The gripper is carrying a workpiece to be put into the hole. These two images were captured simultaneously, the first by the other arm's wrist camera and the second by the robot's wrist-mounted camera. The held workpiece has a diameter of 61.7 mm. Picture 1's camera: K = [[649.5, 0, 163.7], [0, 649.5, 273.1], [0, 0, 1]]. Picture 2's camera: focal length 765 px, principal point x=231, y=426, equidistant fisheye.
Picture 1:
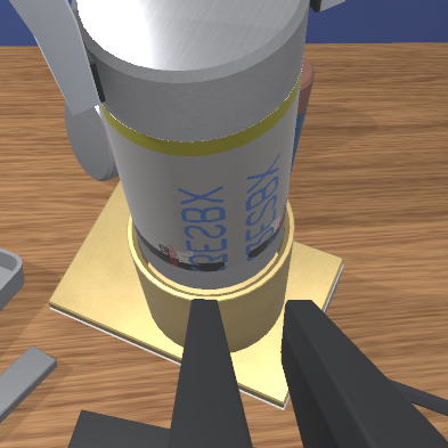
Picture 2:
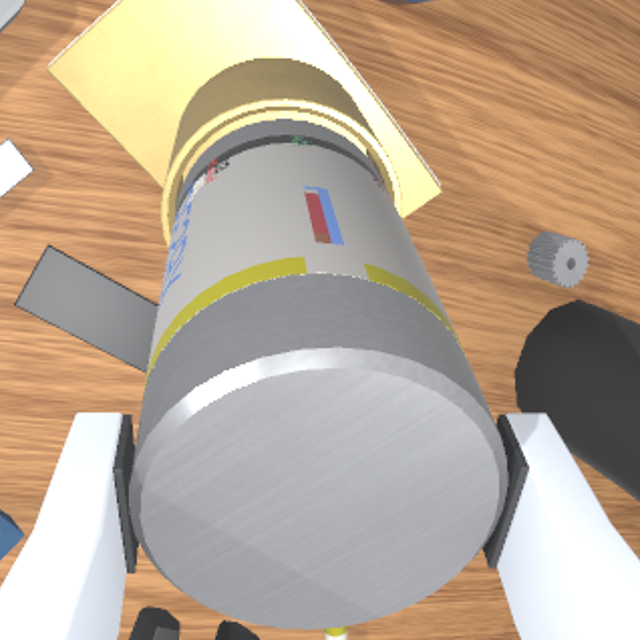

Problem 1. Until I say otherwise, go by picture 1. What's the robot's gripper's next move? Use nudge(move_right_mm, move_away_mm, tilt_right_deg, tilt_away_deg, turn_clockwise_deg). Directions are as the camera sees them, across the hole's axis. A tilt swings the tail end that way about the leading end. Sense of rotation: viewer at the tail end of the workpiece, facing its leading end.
nudge(-0.2, 0.4, 0, 0, 0)
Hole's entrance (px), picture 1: x=209, y=224
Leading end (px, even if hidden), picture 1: x=210, y=225
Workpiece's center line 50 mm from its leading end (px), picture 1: x=203, y=154
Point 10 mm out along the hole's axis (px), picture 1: x=208, y=212
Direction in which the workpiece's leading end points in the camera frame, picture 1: [0.11, 0.43, 0.89]
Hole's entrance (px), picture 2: x=282, y=216
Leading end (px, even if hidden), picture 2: x=282, y=218
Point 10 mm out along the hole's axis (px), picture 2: x=284, y=229
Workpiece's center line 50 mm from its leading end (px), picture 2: x=294, y=299
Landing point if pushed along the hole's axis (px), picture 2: x=282, y=218
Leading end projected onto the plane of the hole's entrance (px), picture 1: x=210, y=225

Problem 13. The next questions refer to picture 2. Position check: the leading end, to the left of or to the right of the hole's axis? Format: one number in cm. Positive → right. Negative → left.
-0.01
